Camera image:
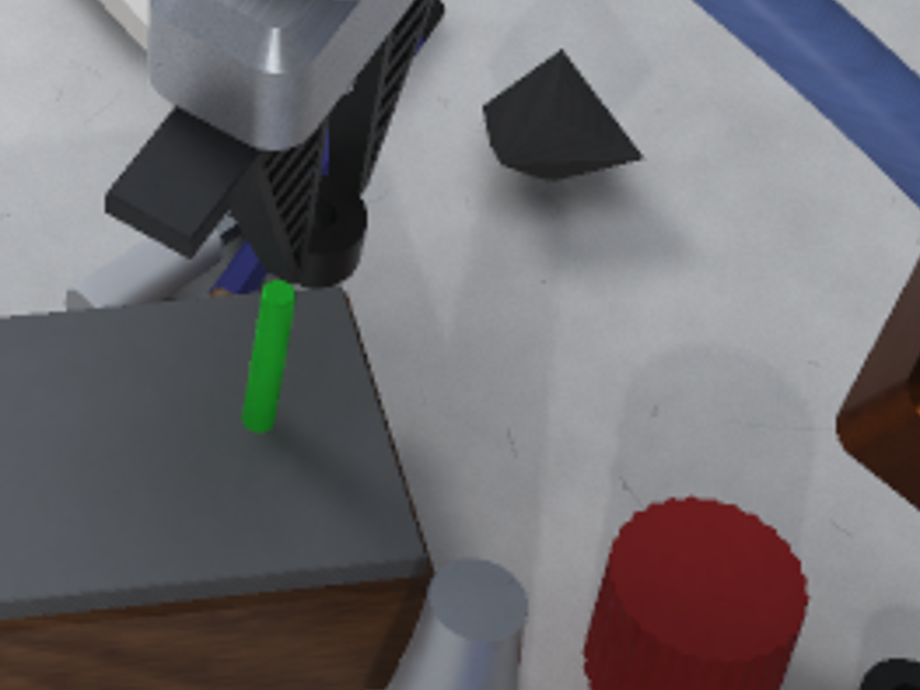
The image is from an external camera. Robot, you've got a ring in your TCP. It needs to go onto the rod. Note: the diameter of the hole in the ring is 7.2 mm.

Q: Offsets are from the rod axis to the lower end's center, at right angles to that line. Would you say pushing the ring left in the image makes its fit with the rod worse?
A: No
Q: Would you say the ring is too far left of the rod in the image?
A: No
